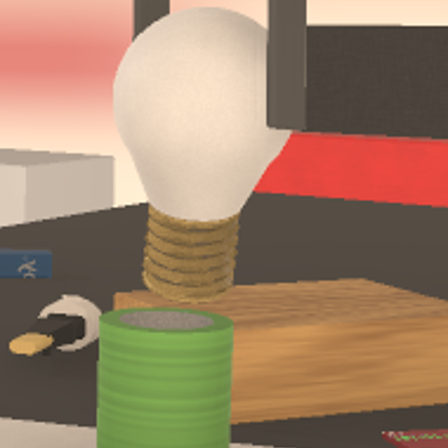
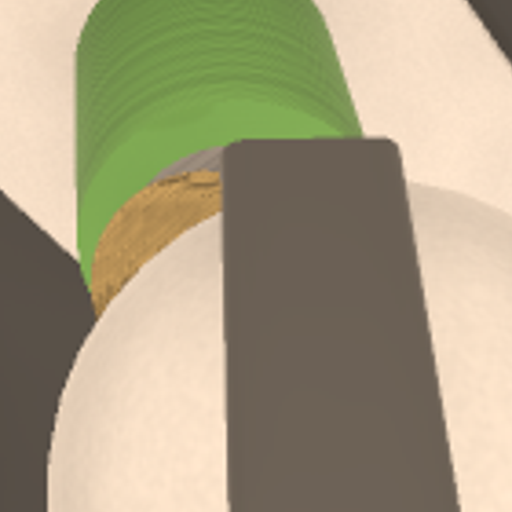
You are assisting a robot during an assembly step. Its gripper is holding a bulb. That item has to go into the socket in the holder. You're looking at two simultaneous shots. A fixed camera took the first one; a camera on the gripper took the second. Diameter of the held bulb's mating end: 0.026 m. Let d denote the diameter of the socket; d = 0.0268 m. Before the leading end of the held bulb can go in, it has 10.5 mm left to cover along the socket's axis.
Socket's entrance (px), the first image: (166, 319)
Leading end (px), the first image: (187, 283)
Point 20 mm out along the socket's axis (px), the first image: (168, 250)
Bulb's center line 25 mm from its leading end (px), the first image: (194, 203)
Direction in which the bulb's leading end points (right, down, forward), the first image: [-0.02, 0.90, 0.43]
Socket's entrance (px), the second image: (234, 242)
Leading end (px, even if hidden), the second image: (198, 277)
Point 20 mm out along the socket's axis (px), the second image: (251, 341)
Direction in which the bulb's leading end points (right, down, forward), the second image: [-0.31, -0.40, 0.86]
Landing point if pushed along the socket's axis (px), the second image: (191, 227)
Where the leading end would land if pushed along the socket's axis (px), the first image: (185, 319)
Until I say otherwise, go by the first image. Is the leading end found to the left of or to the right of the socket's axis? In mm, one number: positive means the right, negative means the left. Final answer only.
5.6
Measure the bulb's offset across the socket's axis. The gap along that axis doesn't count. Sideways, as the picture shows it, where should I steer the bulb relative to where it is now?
Further left
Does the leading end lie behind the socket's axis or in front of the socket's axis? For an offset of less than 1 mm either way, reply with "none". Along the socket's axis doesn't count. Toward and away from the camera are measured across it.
Behind
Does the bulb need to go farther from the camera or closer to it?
Closer to the camera, by 1.5 mm.
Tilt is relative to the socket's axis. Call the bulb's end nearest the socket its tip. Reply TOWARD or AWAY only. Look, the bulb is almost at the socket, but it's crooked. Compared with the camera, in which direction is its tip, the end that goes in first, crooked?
AWAY
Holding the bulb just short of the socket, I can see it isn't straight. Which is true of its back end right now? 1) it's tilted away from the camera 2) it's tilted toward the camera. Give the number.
2
